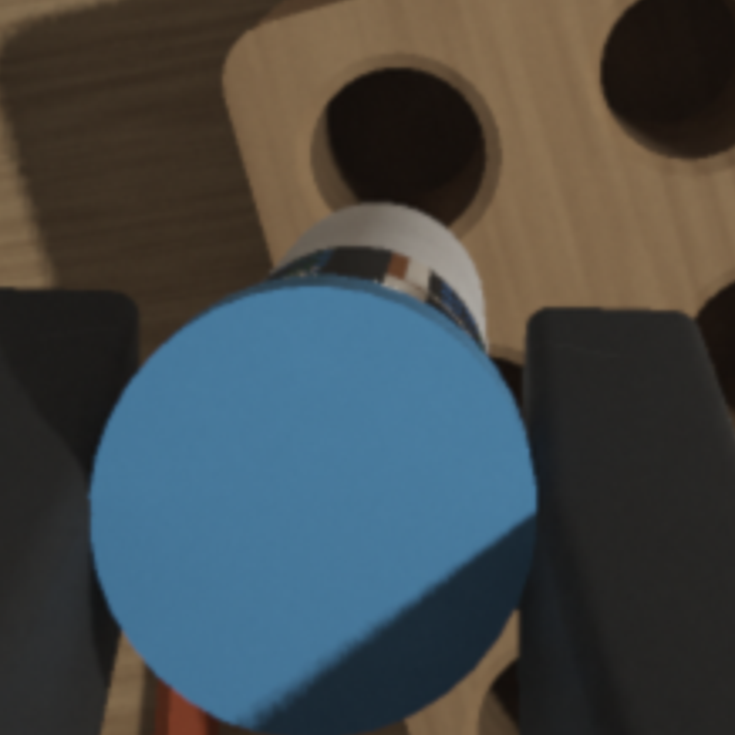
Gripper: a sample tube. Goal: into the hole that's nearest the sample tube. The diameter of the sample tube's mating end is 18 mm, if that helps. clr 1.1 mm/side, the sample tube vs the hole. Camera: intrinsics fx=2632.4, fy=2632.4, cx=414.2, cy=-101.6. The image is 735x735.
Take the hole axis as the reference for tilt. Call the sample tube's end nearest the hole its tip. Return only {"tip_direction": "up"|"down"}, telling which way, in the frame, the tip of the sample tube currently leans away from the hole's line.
{"tip_direction": "down"}

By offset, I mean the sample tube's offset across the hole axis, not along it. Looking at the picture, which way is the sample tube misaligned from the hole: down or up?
Down

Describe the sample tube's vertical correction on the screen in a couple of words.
Move it up
